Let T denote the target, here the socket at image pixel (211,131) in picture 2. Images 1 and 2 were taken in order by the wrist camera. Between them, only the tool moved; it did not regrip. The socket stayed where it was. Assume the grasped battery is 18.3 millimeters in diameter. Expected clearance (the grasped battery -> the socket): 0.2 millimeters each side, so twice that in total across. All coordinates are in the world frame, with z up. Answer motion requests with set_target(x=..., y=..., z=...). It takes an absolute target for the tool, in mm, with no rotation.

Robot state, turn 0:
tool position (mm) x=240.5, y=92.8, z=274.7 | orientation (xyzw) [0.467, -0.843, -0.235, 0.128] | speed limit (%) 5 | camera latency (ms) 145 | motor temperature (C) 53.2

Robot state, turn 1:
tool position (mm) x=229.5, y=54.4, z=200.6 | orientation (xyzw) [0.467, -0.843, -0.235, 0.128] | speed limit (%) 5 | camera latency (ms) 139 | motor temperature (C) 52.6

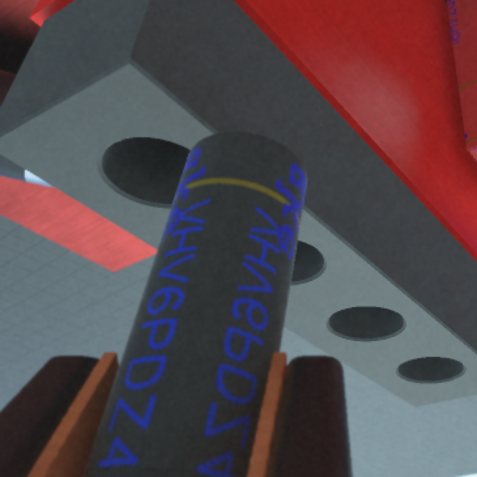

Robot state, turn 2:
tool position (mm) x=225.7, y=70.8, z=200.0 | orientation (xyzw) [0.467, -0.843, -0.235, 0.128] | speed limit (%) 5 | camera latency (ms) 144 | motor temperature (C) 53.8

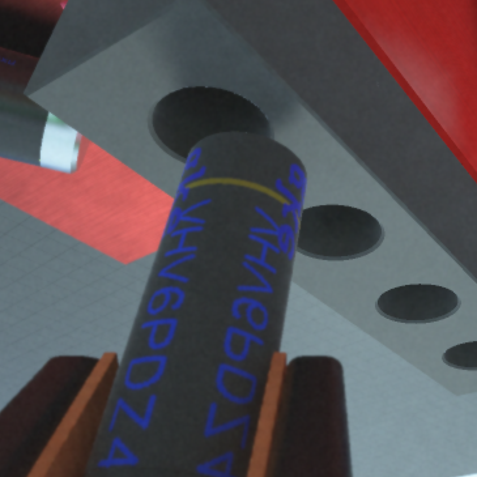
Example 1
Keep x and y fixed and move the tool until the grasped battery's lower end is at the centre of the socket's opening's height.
set_target(x=225.7, y=70.8, z=192.4)
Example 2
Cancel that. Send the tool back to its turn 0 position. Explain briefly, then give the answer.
Now at x=225.7, y=70.8, z=200.0
Move by x=14.8, y=22.0, z=74.7
x: 225.7 + 14.8 = 240.5
y: 70.8 + 22.0 = 92.8
z: 200.0 + 74.7 = 274.7
So: set_target(x=240.5, y=92.8, z=274.7)
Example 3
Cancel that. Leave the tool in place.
set_target(x=225.7, y=70.8, z=200.0)
